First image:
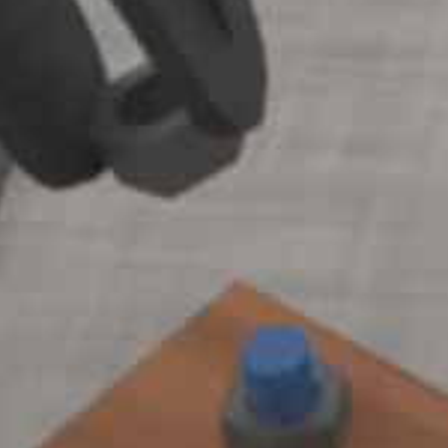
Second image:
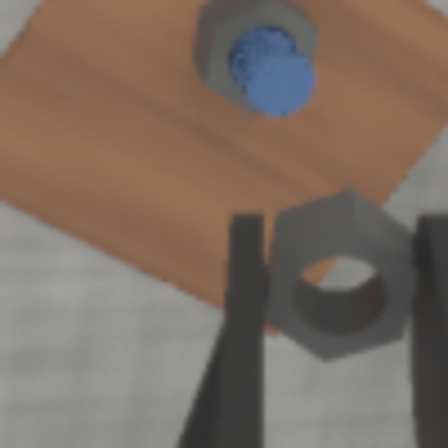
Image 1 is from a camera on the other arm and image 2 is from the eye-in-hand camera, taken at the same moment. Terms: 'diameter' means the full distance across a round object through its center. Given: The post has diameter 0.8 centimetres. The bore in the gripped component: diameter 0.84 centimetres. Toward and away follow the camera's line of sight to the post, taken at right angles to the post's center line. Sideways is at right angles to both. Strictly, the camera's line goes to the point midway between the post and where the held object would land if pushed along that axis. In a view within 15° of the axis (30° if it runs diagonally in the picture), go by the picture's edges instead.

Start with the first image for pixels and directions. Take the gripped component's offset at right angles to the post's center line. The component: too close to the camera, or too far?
Too close
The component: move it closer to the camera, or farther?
Farther
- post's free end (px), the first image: [274, 347]
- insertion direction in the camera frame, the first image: [0.07, 0.73, 0.68]
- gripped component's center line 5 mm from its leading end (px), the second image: [339, 284]
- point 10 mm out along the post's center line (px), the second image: [312, 130]
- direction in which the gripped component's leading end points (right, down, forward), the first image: [0.36, 0.68, 0.63]
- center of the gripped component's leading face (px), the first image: [189, 148]
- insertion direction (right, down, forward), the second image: [-0.30, -0.40, 0.87]
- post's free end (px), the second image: [282, 87]
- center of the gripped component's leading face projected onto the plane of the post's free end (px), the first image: [233, 361]
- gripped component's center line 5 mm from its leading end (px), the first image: [164, 110]
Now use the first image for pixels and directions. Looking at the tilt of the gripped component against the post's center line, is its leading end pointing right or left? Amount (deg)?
17° right
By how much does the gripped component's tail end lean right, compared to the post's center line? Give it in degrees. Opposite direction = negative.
-17
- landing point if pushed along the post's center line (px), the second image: [246, 105]
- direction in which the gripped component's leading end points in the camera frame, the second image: [0.00, -0.42, 0.91]
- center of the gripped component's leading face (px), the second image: [337, 252]
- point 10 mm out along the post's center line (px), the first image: [261, 280]
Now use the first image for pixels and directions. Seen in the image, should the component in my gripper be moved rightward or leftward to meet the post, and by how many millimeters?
Rightward, 4 mm
